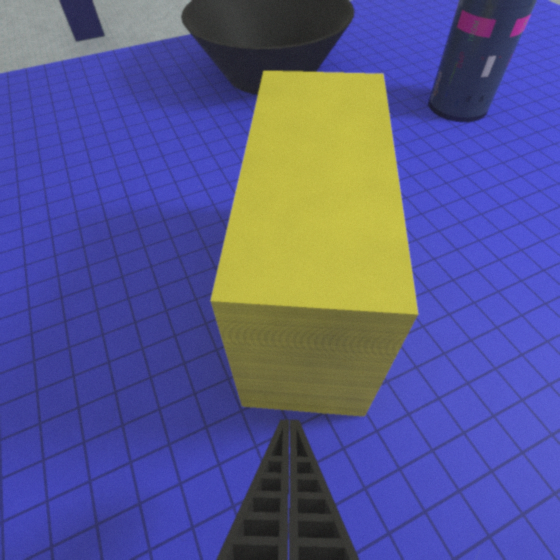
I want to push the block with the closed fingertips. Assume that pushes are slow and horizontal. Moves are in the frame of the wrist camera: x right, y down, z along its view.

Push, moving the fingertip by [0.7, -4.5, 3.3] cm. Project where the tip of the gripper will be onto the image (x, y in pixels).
[304, 304]

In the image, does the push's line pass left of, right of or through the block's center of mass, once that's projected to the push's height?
Through it

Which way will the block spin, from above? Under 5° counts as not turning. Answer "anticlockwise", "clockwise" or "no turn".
no turn

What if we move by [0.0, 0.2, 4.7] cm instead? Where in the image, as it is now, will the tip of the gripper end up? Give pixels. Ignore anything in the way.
[287, 402]

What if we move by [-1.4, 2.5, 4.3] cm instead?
[257, 453]
